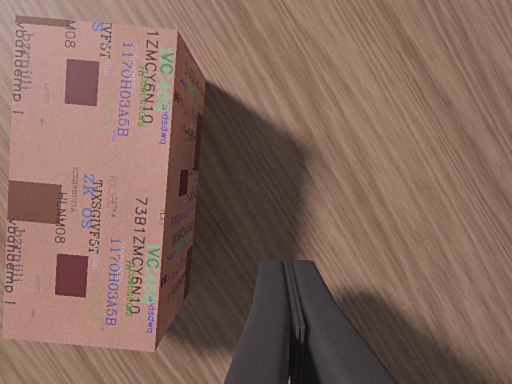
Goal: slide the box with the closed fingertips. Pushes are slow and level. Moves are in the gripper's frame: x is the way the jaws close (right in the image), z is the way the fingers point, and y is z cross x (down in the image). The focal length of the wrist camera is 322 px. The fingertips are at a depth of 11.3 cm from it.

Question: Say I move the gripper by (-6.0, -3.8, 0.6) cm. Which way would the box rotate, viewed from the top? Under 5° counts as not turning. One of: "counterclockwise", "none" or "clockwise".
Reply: none
